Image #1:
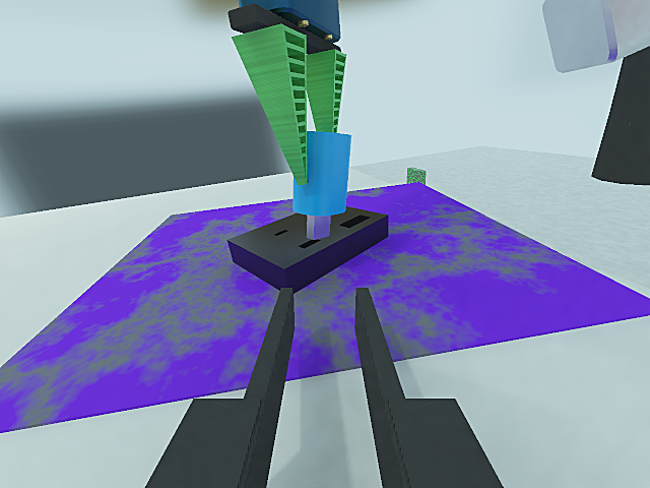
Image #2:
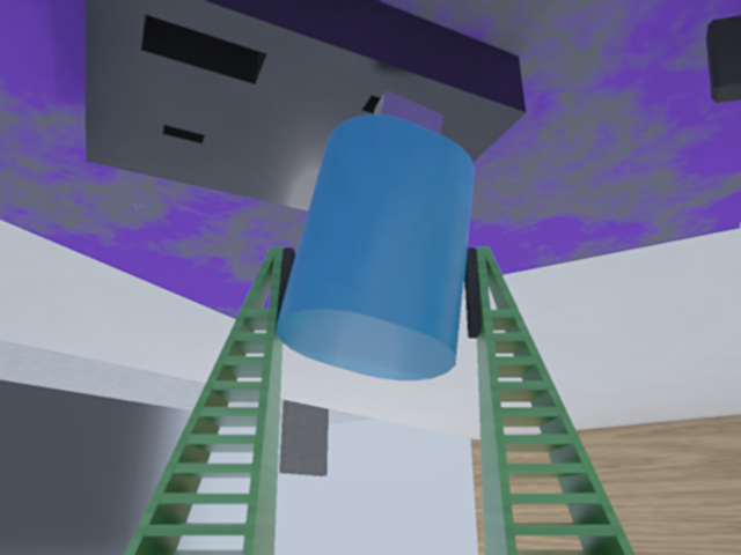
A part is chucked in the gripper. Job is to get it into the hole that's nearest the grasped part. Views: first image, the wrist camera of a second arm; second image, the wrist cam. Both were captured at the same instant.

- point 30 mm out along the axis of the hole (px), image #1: [303, 201]
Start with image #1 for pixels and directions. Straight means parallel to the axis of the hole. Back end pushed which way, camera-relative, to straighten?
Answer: Toward the camera.
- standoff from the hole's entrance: 7.1 mm
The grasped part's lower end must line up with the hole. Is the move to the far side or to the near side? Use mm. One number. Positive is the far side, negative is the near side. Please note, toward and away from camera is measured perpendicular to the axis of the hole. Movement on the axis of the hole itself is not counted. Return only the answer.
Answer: +7.1
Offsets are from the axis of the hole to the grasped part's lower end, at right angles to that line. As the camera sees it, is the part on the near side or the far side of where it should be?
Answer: the near side
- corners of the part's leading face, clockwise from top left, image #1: [306, 237], [322, 233], [328, 236], [313, 240]
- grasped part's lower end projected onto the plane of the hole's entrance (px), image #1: [319, 246]
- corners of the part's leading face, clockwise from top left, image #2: [386, 90], [441, 114], [430, 129], [377, 107]
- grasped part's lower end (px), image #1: [318, 236]
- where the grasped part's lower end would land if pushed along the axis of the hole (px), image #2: [408, 87]
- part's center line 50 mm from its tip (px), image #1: [322, 158]
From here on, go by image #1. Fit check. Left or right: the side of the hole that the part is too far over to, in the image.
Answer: Right
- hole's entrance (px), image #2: [393, 111]
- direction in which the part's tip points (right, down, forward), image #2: [0.16, -0.87, 0.47]
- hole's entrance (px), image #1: [309, 243]
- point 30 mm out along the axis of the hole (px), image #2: [395, 209]
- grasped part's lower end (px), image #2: [409, 110]
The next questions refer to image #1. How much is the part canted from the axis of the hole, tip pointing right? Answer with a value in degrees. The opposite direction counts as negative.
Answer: -9
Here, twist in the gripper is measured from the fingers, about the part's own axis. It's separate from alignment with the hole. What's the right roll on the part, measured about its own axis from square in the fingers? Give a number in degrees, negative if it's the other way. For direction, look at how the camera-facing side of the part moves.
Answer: -22
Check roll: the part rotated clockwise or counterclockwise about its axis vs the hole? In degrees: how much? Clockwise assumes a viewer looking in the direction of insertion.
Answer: counterclockwise, 3 deg
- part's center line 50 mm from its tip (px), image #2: [377, 286]
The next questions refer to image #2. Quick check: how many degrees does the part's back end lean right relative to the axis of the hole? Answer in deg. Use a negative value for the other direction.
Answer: -9
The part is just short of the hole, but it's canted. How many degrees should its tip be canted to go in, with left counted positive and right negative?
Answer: +9°
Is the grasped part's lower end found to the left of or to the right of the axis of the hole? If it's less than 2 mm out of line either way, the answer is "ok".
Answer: right
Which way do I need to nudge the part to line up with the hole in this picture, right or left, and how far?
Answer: Left, 4.1 mm
